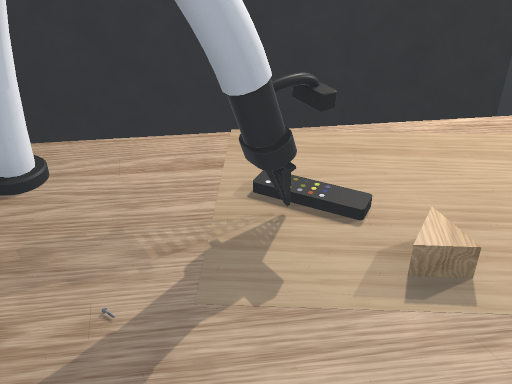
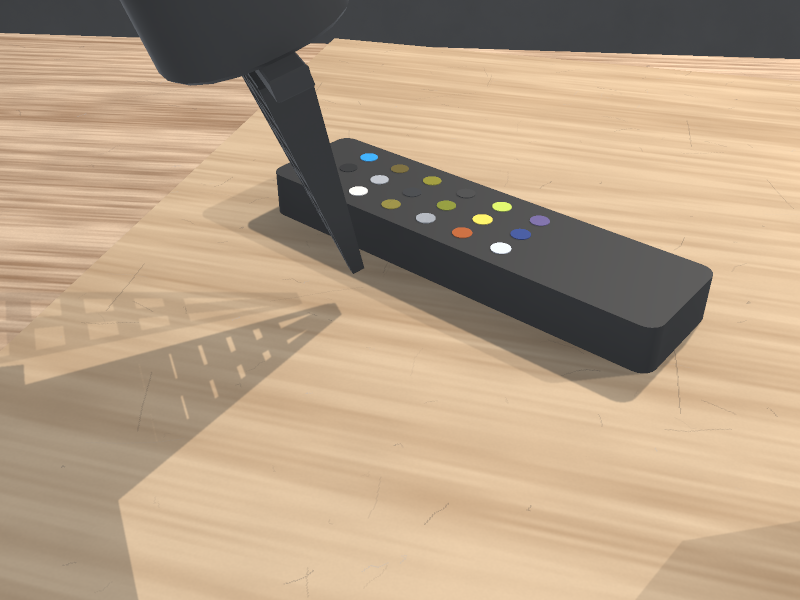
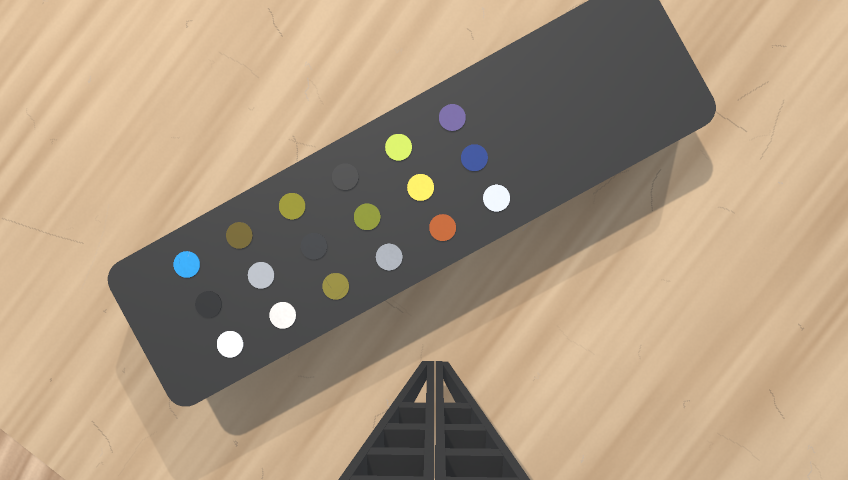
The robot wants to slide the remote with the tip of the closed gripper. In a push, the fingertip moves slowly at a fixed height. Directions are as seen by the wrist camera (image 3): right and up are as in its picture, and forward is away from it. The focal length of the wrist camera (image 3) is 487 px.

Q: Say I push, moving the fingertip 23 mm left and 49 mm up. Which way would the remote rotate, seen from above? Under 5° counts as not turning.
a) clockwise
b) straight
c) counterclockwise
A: a
